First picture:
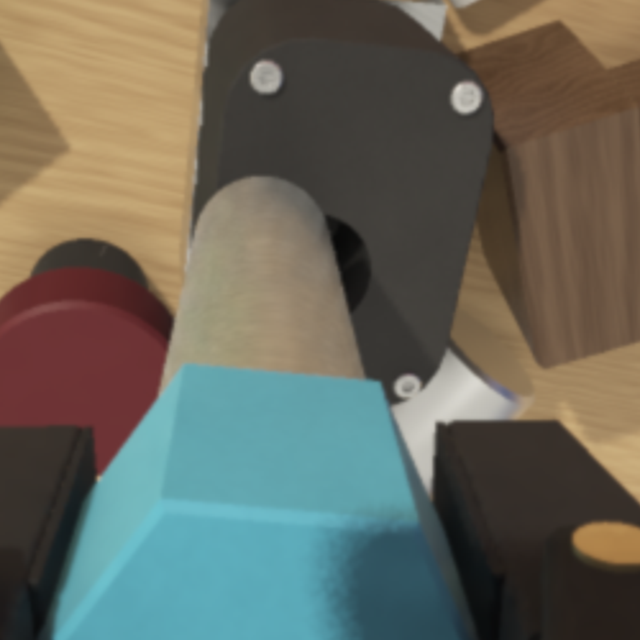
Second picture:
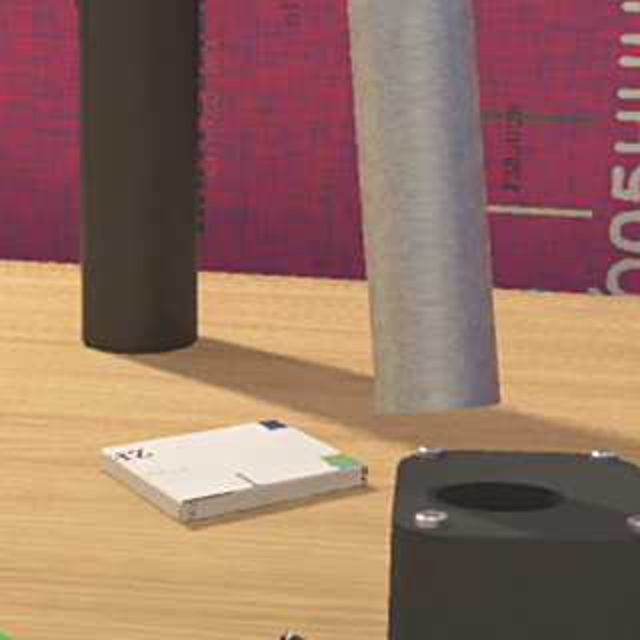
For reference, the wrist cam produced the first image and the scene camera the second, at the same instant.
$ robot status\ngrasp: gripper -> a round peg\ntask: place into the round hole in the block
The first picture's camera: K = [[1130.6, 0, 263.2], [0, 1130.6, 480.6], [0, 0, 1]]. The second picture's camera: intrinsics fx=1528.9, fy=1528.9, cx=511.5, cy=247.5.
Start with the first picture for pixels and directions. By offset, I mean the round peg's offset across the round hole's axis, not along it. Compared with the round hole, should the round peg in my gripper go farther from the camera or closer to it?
It should go farther from the camera.
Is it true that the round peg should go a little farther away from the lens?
Yes
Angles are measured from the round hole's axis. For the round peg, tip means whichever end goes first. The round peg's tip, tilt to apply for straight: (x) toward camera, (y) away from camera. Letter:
x
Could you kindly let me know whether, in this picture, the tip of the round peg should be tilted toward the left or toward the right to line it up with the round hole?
The tip should be tilted toward the left.
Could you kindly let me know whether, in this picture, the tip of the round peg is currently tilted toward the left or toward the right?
The tip is tilted toward the right.
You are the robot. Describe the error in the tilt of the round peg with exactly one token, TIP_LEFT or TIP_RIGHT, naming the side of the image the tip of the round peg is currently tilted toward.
TIP_RIGHT
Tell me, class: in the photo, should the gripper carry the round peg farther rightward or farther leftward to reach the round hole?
It should carry it farther rightward.
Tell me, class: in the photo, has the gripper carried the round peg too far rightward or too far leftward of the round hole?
It has carried it too far leftward.
